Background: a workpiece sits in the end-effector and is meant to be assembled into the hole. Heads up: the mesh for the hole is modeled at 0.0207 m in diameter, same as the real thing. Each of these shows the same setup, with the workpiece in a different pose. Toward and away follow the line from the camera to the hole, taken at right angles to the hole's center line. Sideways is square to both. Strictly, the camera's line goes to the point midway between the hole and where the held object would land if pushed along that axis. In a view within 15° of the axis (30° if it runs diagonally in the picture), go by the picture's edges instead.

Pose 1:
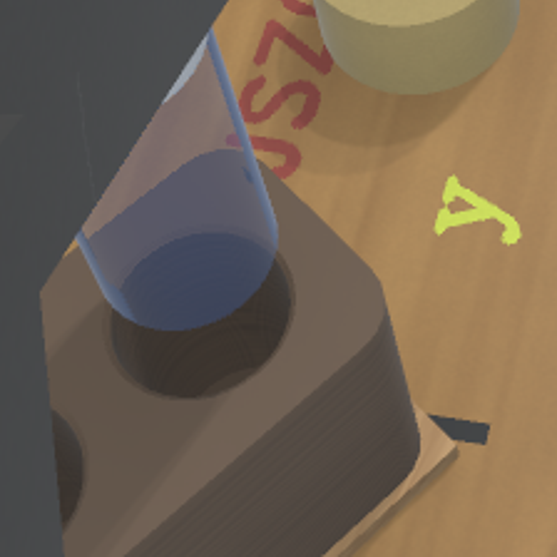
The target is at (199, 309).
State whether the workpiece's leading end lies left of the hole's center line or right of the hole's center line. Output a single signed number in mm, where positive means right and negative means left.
1

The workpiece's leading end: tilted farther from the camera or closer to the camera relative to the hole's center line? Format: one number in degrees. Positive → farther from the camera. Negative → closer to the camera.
0.0

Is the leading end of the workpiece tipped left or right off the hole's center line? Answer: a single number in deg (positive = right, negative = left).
0.0

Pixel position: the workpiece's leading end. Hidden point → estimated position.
(188, 250)

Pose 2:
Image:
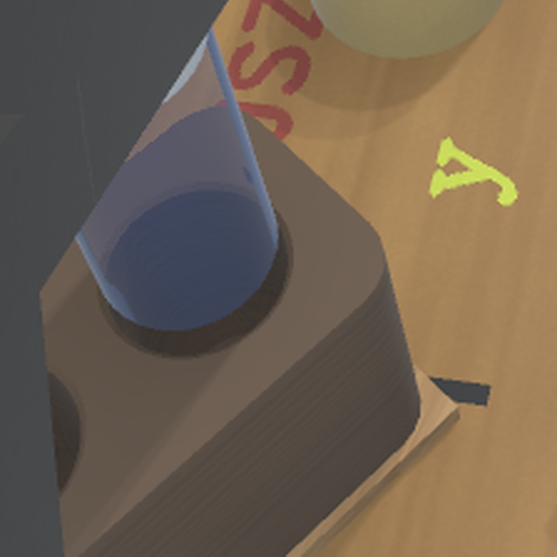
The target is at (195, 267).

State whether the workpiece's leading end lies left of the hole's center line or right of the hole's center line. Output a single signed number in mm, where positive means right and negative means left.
0

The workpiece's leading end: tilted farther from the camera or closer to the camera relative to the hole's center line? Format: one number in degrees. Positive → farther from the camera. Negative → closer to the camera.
0.0

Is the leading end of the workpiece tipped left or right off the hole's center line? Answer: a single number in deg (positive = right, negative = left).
0.0

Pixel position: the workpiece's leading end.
(188, 250)

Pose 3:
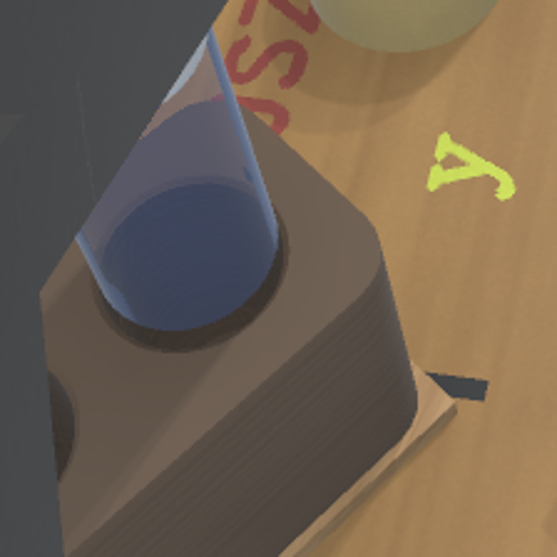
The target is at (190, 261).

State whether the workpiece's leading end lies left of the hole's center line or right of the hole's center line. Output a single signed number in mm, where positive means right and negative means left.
0

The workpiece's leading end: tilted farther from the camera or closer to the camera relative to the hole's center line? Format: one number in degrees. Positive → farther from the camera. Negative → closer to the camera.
0.0

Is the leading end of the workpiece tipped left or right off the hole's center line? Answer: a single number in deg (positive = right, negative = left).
0.0

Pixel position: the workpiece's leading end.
(188, 250)

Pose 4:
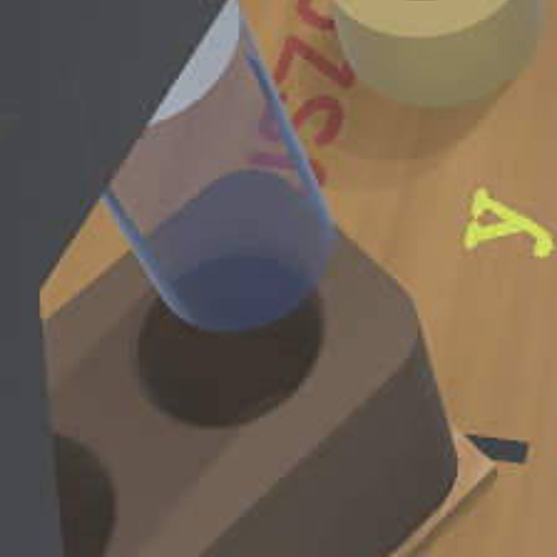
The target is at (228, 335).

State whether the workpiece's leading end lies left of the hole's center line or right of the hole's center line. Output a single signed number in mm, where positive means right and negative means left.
5

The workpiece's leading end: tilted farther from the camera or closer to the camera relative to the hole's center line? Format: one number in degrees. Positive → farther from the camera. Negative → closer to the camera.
-1.7

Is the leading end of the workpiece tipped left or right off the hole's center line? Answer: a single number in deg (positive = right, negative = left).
2.7

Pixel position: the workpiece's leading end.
(246, 252)

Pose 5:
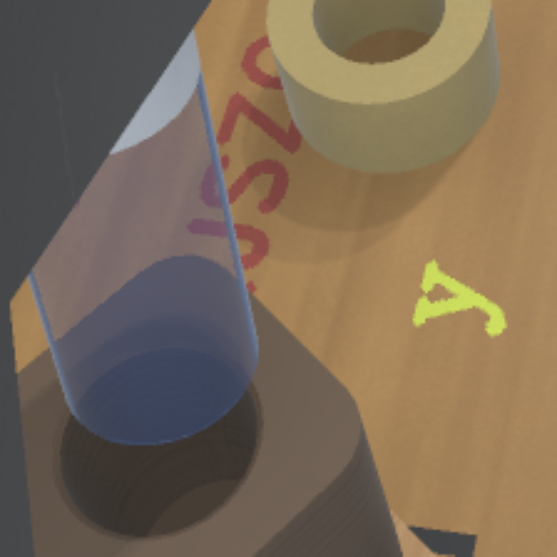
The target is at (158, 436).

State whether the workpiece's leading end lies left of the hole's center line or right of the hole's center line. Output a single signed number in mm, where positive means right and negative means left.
3

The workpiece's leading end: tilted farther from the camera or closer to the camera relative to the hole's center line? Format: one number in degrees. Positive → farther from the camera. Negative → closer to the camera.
-11.0

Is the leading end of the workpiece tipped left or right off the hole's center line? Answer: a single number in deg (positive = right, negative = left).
-7.0

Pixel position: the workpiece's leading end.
(163, 369)

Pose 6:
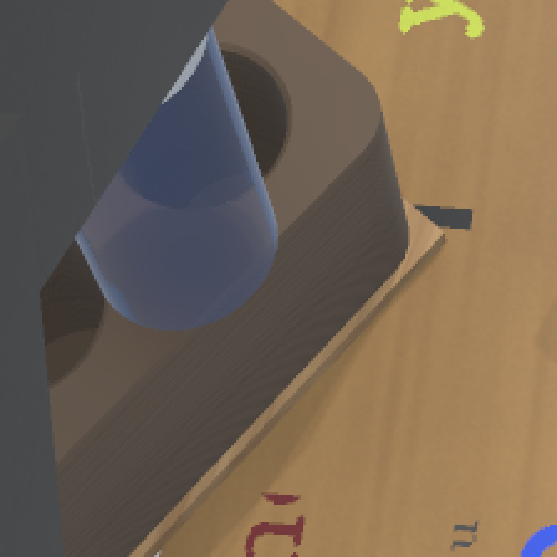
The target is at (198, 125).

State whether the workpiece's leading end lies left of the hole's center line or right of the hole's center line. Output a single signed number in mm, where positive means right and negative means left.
-7

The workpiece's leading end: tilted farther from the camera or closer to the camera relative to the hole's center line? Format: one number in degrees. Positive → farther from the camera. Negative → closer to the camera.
-6.8

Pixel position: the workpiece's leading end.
(188, 250)

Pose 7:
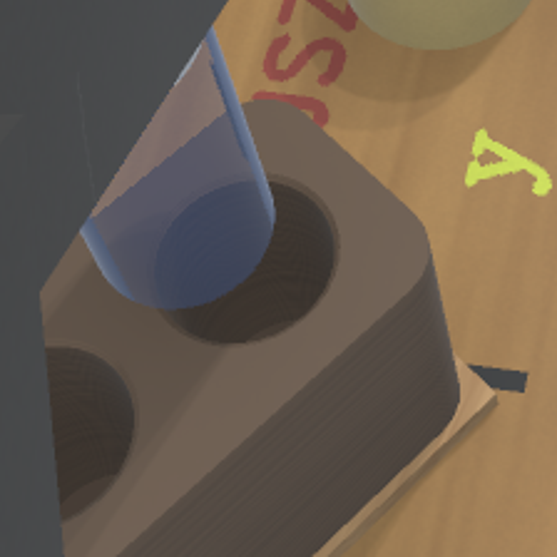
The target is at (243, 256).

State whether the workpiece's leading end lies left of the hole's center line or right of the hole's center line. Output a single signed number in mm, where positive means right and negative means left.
-5

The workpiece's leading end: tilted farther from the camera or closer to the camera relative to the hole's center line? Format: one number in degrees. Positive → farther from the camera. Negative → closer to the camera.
2.0

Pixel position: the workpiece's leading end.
(186, 228)
